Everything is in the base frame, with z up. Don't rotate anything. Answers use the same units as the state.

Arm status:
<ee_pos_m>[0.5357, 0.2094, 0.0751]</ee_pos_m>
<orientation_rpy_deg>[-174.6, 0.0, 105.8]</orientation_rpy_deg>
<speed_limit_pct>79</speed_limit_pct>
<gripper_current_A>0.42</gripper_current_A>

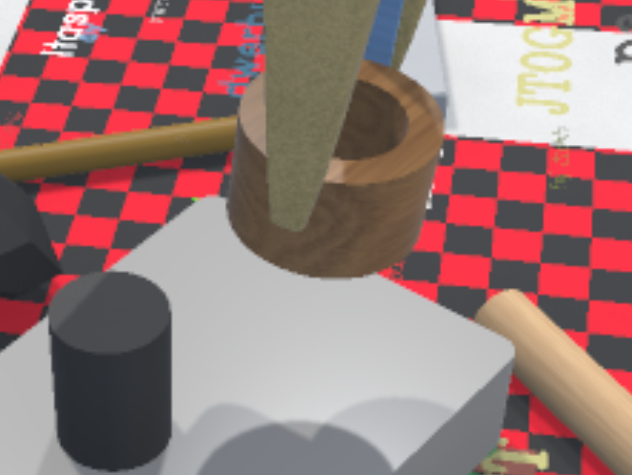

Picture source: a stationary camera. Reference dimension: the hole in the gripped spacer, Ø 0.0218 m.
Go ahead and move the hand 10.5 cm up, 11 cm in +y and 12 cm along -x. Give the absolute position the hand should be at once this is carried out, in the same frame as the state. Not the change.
[0.4157, 0.3194, 0.1801]
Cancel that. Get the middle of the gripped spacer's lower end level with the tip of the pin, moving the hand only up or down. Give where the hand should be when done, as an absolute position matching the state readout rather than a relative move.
[0.5357, 0.2094, 0.0660]
